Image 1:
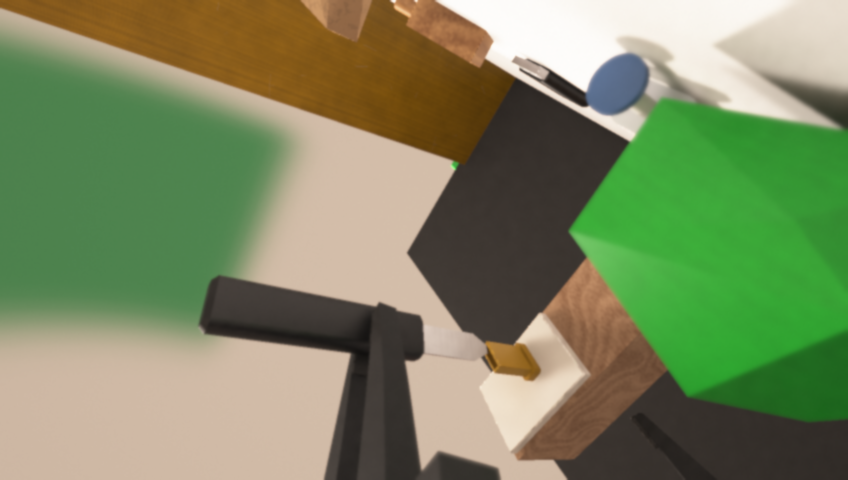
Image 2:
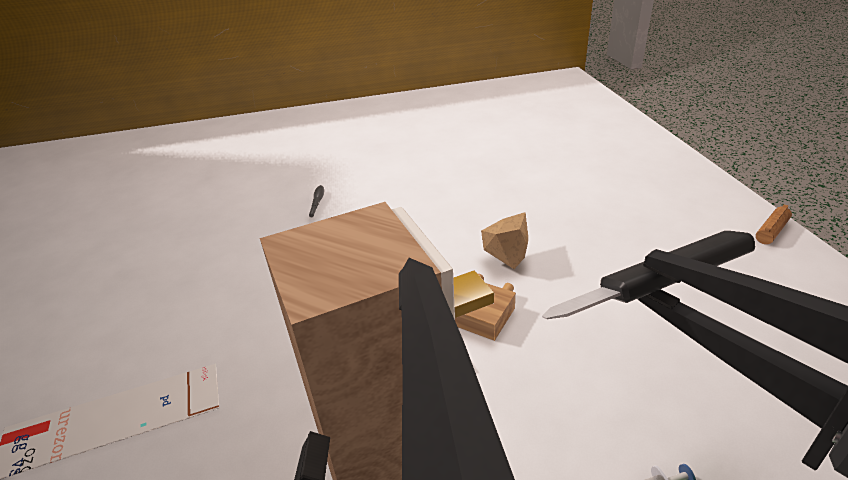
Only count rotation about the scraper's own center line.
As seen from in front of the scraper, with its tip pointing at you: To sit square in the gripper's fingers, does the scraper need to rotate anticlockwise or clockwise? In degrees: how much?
Clockwise, 26°
